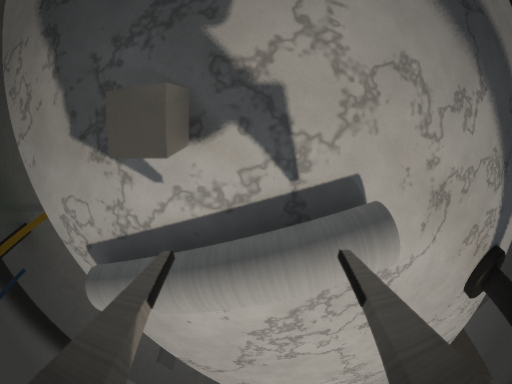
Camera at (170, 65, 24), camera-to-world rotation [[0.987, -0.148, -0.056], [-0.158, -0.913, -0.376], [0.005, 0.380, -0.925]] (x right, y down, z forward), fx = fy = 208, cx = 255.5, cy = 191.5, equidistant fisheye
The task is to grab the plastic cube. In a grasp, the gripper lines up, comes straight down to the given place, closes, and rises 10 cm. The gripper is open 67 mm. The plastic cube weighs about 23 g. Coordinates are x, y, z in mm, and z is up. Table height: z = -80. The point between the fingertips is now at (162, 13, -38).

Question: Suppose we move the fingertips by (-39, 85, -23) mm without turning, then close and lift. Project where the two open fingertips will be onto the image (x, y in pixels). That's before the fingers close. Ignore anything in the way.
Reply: (86, 83) and (210, 54)

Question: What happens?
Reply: The fingers miss it, and close on air.

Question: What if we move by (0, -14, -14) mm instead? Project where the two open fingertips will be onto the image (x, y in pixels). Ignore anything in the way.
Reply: (192, 258) and (327, 256)

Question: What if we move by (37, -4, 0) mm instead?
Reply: (265, 255) and (406, 242)
